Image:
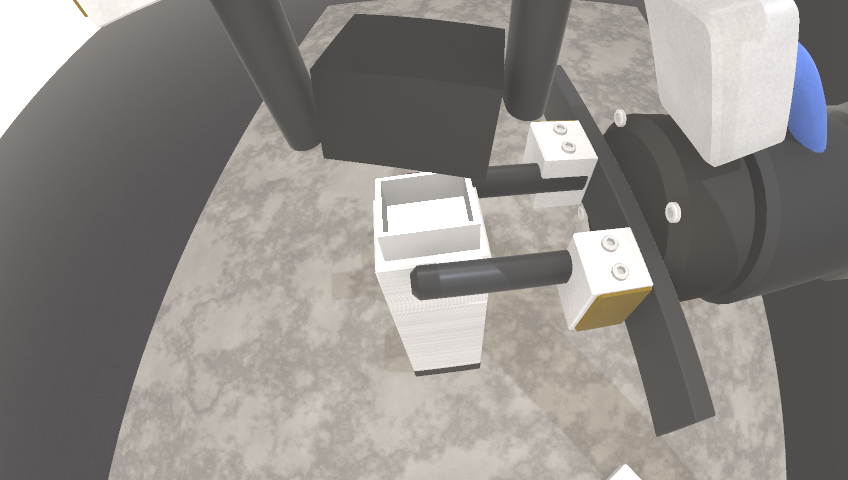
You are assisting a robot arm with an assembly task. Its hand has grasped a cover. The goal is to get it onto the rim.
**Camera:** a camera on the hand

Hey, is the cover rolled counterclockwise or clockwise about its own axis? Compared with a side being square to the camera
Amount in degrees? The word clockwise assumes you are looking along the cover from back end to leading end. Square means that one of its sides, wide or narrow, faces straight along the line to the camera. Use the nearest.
9 degrees clockwise

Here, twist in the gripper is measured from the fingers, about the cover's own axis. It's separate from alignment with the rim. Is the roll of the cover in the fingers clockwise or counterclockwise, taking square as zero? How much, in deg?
15 degrees clockwise

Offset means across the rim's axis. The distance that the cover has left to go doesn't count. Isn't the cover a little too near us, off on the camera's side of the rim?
Yes

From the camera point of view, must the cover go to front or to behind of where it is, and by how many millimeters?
To behind, 3.0 mm

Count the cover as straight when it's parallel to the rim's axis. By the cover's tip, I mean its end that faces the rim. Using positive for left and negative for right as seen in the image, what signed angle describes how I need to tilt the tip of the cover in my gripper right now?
-8°

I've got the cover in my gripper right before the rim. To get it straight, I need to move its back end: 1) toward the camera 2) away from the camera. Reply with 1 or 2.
1

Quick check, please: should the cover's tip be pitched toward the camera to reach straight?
No

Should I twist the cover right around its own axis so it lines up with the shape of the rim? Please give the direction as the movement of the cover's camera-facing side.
yes

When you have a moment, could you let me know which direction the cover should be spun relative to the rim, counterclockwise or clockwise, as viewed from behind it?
Counterclockwise
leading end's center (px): (414, 130)
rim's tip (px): (424, 199)
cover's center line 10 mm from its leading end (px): (415, 86)
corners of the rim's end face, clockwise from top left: (374, 178), (467, 166), (480, 223), (376, 237)
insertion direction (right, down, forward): [0.09, 0.56, 0.83]
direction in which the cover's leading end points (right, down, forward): [-0.04, 0.60, 0.80]
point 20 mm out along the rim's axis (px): (416, 139)
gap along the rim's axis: 25.1 mm
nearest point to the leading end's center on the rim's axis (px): (413, 120)
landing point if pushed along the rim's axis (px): (425, 209)
